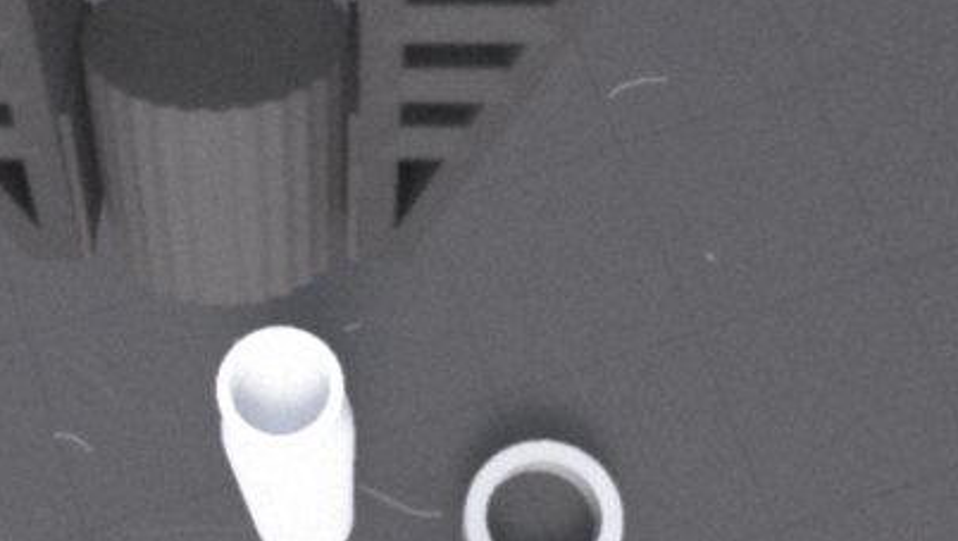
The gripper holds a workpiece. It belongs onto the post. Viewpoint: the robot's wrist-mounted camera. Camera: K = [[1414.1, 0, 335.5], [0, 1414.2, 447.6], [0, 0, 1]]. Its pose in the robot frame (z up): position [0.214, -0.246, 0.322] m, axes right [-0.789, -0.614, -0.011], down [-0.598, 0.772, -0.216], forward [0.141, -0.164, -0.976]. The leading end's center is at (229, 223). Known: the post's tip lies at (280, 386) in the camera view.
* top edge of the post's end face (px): (280, 326)
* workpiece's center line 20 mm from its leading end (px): (217, 48)
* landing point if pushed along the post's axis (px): (272, 412)
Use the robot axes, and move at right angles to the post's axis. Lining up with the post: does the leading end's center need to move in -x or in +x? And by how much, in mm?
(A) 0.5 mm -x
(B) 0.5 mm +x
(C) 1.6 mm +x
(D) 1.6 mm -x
C
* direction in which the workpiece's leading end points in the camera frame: [0.00, 0.65, 0.76]
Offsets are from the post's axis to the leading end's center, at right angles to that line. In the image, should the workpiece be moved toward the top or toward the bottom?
Top
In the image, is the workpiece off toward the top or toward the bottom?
Bottom
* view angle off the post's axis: 15°
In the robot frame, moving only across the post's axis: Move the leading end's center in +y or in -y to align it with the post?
-y
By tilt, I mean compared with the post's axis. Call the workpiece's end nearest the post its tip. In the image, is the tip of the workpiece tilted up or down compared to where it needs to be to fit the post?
down
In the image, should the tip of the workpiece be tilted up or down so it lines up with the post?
up
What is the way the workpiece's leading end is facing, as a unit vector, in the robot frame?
[-0.28, 0.38, -0.88]
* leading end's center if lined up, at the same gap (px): (241, 185)
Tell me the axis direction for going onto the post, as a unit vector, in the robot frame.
[0.00, 0.00, -1.00]
